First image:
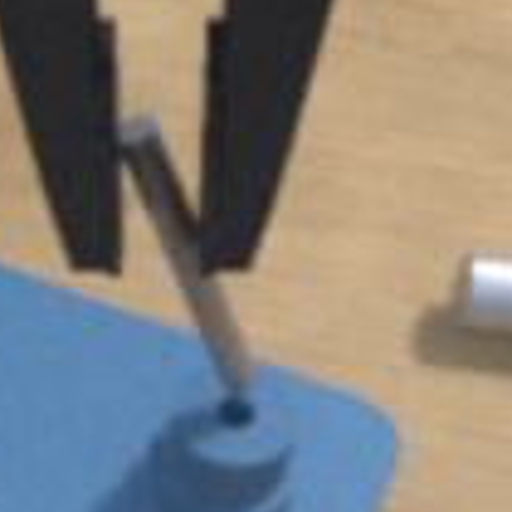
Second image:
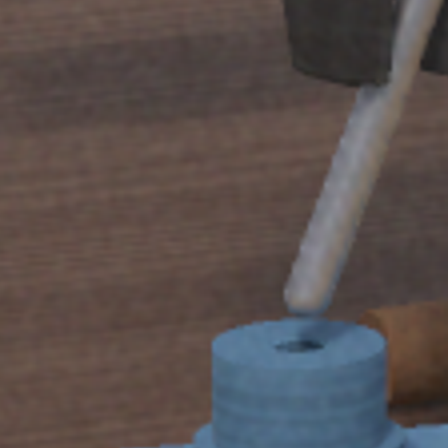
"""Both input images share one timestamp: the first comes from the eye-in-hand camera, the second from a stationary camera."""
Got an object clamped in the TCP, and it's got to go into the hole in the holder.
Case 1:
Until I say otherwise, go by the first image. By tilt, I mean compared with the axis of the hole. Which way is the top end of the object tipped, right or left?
It's tipped left.
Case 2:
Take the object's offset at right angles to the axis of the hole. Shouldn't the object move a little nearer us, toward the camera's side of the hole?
Yes
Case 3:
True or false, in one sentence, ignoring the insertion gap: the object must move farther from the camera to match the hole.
False, it must not move farther from the camera.
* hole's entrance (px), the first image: (234,412)
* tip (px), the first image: (243,387)
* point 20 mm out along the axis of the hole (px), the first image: (257,306)
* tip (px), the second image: (299,317)
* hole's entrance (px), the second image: (298,343)
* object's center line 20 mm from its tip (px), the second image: (365,140)
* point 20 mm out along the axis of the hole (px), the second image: (297,162)
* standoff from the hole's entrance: 3.5 mm
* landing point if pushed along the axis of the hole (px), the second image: (299,348)
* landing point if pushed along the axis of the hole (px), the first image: (240,404)
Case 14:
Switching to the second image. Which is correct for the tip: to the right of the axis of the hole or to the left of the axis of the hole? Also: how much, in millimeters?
0.1 mm right
